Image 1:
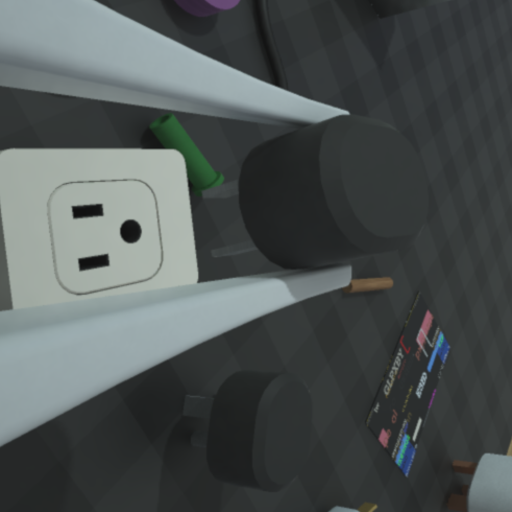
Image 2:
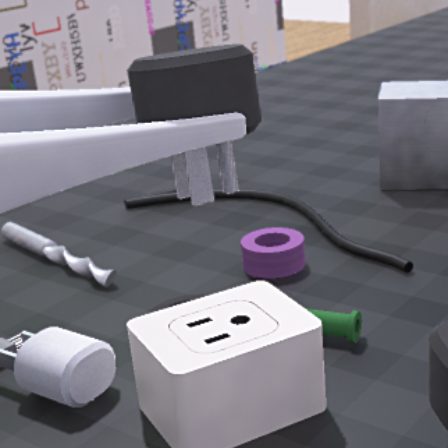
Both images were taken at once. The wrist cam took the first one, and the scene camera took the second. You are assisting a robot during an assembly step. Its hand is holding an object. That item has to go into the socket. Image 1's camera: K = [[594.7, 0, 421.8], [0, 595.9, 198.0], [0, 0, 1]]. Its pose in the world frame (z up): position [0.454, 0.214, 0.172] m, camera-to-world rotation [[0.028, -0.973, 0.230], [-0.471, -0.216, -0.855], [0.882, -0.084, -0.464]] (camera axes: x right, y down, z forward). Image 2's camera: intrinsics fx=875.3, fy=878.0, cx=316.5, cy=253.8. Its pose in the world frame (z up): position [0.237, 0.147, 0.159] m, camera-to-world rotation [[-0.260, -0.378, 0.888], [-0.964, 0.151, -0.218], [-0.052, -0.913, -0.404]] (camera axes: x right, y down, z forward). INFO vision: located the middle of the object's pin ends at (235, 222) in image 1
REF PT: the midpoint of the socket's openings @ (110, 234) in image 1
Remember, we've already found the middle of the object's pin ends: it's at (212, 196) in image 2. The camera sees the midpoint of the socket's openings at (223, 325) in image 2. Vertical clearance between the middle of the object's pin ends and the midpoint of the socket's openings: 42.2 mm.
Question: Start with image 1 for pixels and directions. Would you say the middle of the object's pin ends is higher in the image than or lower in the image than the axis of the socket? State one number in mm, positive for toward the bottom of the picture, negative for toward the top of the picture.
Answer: 0

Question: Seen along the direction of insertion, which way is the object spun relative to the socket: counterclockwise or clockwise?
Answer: It's spun clockwise.
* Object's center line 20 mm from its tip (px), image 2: (201, 128)
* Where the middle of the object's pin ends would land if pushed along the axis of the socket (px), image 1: (113, 233)
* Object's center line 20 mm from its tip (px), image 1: (303, 203)
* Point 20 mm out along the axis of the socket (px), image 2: (216, 266)

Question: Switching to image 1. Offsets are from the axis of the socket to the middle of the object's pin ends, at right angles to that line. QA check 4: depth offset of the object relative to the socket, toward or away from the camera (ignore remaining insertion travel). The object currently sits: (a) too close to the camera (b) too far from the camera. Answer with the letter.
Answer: b
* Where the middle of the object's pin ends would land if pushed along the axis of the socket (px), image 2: (226, 324)

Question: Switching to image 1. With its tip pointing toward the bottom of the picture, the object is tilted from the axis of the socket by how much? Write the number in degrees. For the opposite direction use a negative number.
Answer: 8

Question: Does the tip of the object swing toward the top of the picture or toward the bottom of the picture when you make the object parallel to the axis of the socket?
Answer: Up
